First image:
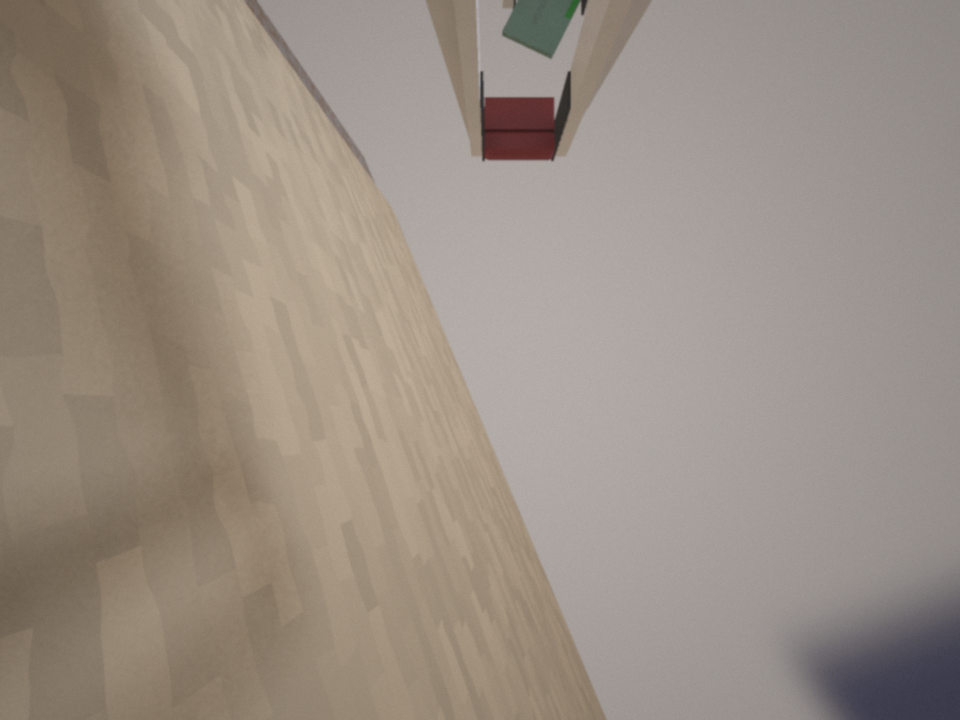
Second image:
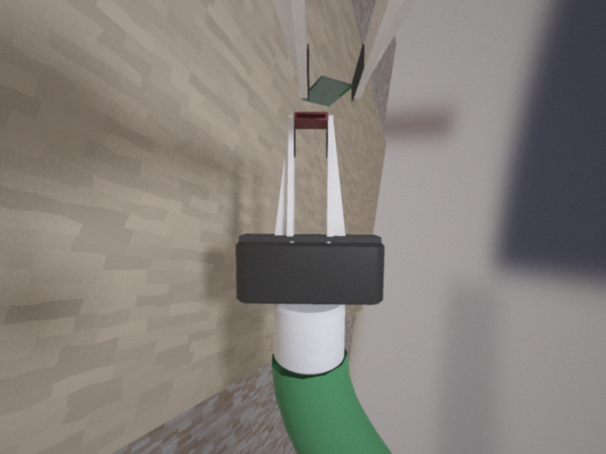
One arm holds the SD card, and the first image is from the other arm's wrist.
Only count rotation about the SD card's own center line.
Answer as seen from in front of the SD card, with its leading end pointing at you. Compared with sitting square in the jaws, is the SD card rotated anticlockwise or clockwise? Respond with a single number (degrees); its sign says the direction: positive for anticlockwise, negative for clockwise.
0
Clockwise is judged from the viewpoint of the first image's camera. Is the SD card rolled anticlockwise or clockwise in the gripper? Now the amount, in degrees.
0°
